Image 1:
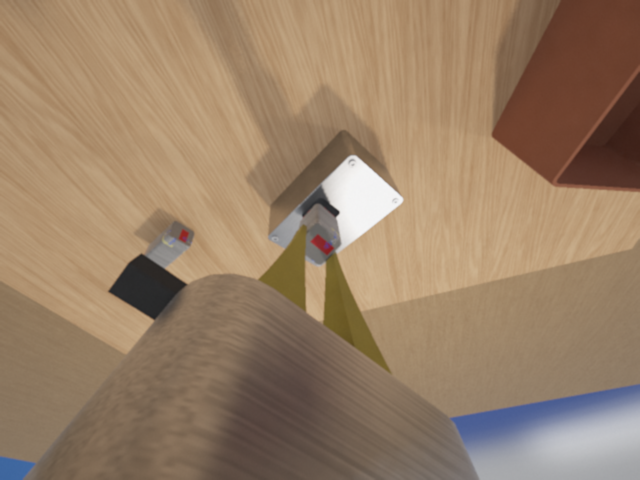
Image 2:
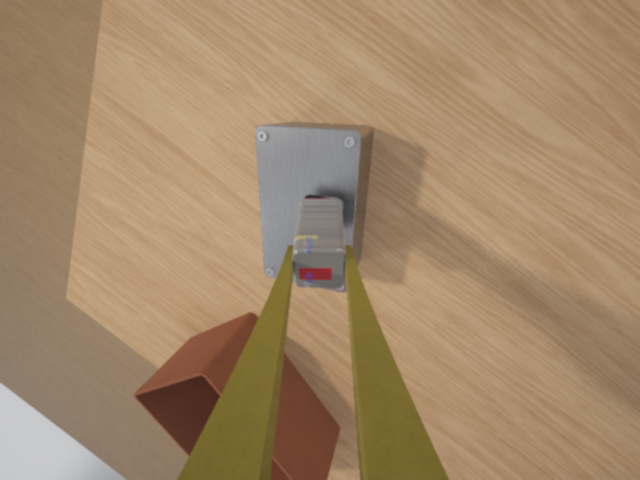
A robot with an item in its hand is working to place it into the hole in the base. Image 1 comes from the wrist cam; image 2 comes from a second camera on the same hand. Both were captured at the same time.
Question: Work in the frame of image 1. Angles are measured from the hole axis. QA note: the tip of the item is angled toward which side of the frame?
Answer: Right
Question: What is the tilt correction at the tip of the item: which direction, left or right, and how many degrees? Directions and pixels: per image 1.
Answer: Left, 2°
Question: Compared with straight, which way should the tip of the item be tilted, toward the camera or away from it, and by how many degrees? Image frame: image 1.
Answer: Toward the camera, 21°
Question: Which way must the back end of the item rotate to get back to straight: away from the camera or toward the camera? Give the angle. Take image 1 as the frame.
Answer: Away from the camera, 21°
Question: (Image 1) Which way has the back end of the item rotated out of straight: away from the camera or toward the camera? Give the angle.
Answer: Toward the camera, 21°
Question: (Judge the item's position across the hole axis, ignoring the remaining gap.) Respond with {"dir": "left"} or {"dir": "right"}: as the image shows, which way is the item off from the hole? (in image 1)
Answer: {"dir": "left"}
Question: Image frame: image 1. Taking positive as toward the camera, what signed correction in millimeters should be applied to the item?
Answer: +1 mm
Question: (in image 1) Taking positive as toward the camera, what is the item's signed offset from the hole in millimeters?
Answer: -1 mm
